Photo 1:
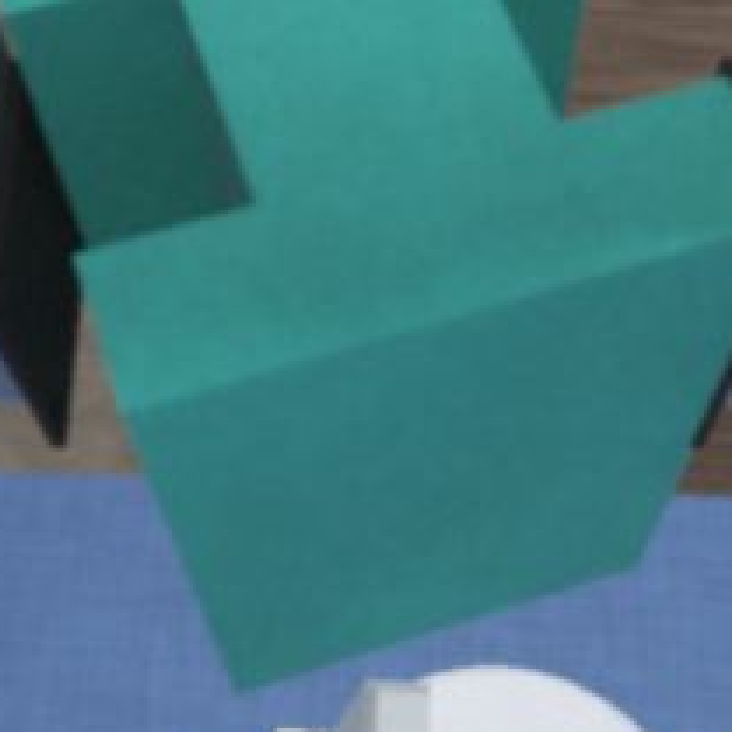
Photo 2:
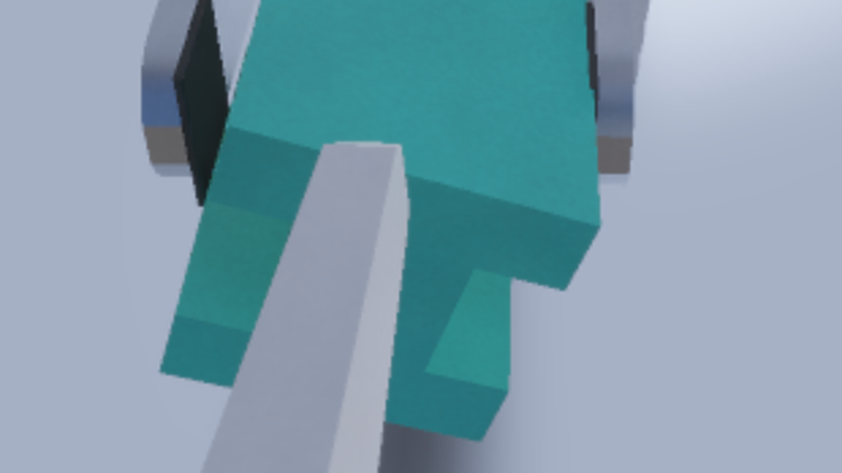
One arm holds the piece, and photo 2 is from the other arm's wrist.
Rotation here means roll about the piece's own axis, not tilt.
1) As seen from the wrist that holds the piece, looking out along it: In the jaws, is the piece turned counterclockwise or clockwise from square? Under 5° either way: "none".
counterclockwise

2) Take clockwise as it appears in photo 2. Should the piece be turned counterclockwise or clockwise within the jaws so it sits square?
counterclockwise

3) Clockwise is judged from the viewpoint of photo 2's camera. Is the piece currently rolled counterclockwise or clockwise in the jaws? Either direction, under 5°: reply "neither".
clockwise
